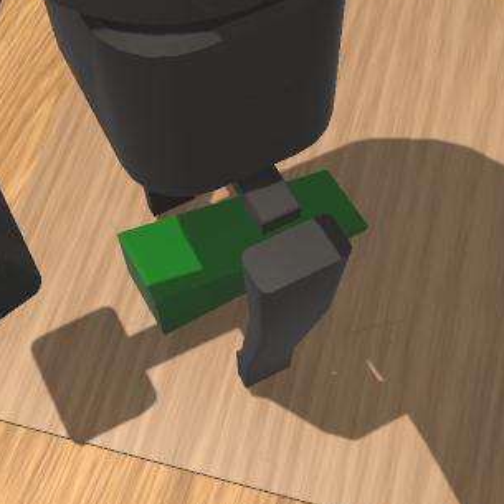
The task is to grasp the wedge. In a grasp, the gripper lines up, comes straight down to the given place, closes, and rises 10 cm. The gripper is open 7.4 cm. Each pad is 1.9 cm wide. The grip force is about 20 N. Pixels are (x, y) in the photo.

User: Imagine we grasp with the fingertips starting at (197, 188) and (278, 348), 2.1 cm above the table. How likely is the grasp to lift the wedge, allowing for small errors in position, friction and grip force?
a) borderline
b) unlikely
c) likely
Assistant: a
